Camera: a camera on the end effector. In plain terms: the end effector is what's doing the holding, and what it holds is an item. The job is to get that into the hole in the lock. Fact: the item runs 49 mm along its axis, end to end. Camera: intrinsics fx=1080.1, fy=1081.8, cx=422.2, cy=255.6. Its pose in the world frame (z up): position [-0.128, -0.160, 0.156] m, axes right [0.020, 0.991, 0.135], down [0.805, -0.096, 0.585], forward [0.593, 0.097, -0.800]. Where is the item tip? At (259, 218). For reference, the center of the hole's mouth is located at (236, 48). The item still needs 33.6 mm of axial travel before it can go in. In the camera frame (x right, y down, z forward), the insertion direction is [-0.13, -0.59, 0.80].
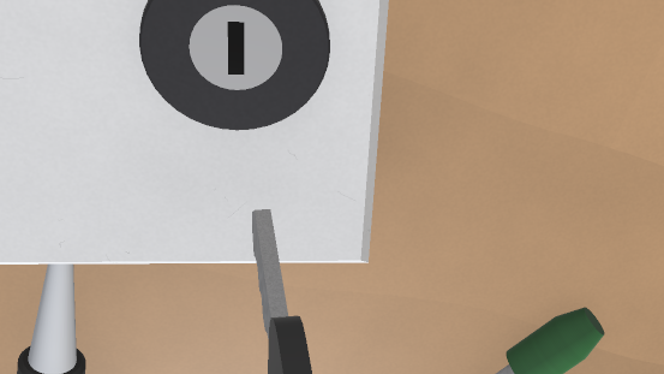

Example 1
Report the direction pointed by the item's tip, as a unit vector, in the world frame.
[-0.16, -0.07, -0.99]
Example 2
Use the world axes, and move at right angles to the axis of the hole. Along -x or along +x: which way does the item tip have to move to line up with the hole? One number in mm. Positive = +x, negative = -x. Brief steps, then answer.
Move right ≈ -3.3 mm, along [0.11, 0.99, 0.00]
Move to the far side ≈ -10.6 mm, along [0.99, -0.11, 0.00]
x: -3.3 × 0.11 + -10.6 × 0.99 = -10.9 mm
Answer: -10.9
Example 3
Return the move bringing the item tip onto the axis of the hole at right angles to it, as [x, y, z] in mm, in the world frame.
[-10.9, -2.2, 0.0]
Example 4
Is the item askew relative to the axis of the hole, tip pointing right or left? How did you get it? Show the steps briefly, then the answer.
Tip at (259, 218)
20 mm back along its center line: (275, 321)
If it were straight, that would be at (262, 305)
The difference has a component of 14.0 px right
At about 7.79 px/mm, that's 14.0 / 7.79 = 1.8 mm
Its rear end leans asin(1.8 / 20) = 5° that way, so its tip points left
Answer: left
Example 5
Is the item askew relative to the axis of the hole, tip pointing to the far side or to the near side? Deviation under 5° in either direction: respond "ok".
near side
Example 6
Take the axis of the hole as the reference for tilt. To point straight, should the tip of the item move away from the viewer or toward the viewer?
away
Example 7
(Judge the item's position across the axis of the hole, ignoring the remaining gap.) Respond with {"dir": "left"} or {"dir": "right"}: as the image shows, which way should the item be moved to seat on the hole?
{"dir": "left"}
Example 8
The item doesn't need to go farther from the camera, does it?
No, it doesn't.
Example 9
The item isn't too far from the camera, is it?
Yes, it is.
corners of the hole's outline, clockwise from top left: (227, 21), (244, 21), (244, 74), (228, 74)
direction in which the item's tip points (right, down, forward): [-0.21, -0.69, 0.69]
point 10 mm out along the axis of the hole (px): (235, 76)
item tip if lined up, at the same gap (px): (235, 154)
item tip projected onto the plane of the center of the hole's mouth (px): (256, 107)
